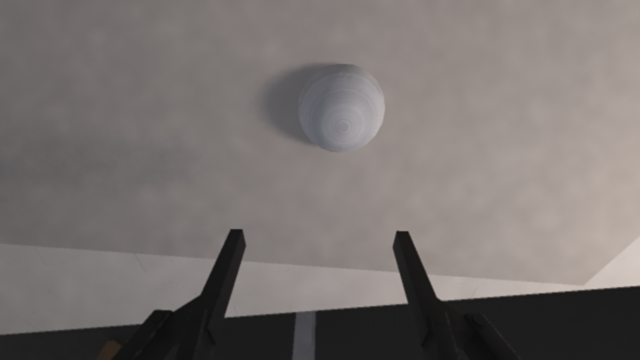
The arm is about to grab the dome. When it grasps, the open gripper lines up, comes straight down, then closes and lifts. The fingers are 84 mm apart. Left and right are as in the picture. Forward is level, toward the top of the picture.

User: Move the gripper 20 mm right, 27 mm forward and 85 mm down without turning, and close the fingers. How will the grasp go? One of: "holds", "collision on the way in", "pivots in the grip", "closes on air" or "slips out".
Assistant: holds
